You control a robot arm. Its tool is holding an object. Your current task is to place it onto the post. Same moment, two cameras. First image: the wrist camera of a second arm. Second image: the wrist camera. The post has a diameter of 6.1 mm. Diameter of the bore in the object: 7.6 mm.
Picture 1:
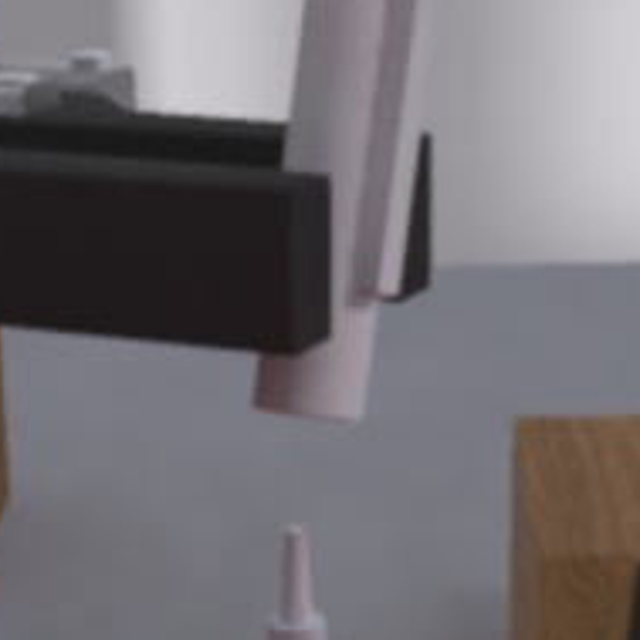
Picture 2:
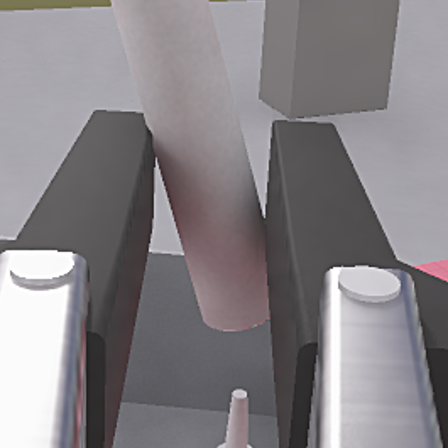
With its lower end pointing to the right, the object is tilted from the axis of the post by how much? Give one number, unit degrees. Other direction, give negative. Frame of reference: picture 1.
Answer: -8
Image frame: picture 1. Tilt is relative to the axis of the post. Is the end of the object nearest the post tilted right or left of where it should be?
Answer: left
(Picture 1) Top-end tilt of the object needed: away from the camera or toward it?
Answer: The top end needs tilting 15° toward the camera.
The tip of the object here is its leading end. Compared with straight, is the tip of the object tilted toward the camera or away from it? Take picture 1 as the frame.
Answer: The tip is tilted 15° toward the camera.
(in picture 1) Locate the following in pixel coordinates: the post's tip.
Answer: (294, 529)
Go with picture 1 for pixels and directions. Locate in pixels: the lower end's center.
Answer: (306, 415)
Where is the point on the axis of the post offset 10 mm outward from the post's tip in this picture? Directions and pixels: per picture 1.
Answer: (293, 428)
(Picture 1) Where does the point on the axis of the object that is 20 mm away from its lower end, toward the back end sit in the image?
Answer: (334, 199)
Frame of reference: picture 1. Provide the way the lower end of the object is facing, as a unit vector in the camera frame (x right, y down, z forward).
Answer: [-0.12, 0.99, 0.12]
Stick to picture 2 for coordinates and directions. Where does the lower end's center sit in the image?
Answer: (243, 309)
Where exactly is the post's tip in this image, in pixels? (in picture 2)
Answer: (239, 393)
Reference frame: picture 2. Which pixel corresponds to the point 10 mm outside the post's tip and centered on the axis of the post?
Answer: (244, 324)
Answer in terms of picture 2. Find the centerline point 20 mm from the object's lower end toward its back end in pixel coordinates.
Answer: (203, 160)
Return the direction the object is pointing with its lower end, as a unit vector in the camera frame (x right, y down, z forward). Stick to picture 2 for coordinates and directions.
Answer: [0.23, 0.91, 0.34]
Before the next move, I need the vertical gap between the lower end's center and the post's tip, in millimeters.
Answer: 11.3 mm
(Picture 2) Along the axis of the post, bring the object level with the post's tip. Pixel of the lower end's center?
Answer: (238, 387)
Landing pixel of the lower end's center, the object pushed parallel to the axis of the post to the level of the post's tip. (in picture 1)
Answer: (307, 530)
